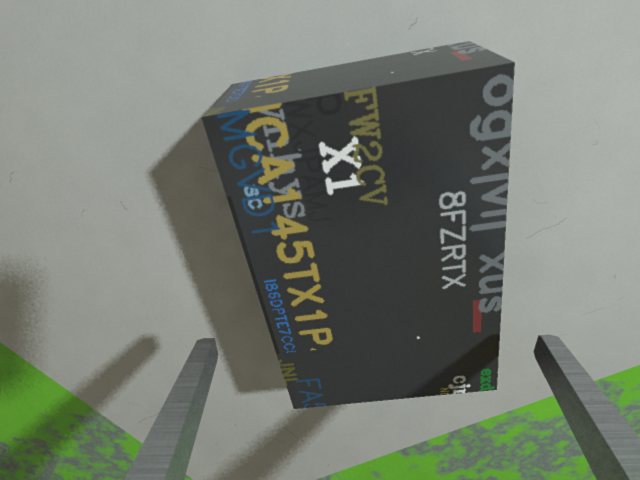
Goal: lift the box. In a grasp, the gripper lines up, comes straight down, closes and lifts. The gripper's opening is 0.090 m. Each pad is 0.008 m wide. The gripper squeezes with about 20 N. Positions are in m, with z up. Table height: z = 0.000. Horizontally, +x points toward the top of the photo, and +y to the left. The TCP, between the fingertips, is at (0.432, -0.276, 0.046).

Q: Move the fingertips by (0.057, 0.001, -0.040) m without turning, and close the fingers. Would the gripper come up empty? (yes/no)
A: no
